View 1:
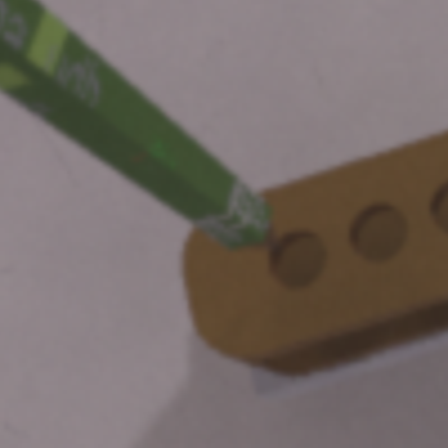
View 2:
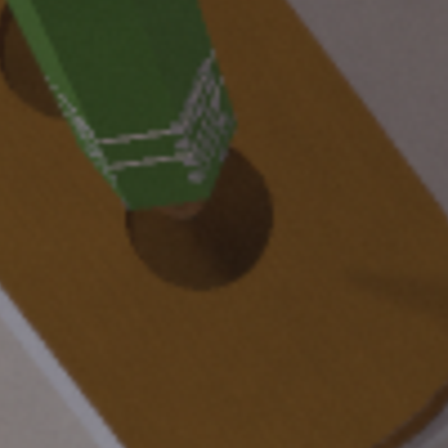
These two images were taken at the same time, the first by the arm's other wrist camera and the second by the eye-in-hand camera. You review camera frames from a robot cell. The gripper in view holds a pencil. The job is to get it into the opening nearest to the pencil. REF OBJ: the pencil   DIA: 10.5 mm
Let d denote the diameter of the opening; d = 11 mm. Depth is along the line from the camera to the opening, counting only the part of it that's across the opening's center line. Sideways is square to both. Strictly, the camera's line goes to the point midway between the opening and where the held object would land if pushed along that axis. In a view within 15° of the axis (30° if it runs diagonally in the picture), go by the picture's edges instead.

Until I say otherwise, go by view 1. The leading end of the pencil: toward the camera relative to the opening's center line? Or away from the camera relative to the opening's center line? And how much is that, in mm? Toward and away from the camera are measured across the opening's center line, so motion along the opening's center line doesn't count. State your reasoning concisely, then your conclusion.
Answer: Leading end at [276, 247], opening at [297, 259]
Gap along the axis ≈ 7.5 mm
Pushed straight in, it lands at [293, 257]
Its miss has a component of 4.2 px away from the camera
Scale that way ≈ 5.11 px/mm
Offset = 4.2 / 5.11 = 0.8 mm
Final answer: Away, 0.8 mm
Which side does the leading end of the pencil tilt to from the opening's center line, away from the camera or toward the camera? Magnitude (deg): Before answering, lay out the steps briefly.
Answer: Leading end at [276, 247]
50 mm back along its center line: [176, 168]
If it were straight, that would be at [133, 160]
The difference has a component of 38.9 px toward the camera
At about 6.5 px/mm, that's 38.9 / 6.5 = 6.0 mm
Its back end leans asin(6.0 / 50) = 7° that way, so its leading end points away from the camera
Final answer: Away, 7°
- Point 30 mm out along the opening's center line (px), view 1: [225, 215]
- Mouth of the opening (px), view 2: [199, 215]
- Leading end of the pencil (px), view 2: [190, 214]
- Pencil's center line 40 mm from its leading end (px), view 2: [125, 52]
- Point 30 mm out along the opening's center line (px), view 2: [163, 160]
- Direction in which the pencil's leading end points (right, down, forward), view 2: [0.00, 0.00, 1.00]
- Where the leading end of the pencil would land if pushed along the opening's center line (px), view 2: [198, 226]
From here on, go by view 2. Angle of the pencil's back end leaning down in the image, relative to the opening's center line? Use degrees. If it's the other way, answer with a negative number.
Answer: -7
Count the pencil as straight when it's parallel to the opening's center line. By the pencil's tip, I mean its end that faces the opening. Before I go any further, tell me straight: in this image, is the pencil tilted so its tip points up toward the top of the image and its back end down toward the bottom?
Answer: No
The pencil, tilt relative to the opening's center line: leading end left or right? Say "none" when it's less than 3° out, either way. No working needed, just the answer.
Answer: none
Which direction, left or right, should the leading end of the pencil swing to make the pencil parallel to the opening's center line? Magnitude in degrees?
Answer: Left, 1°
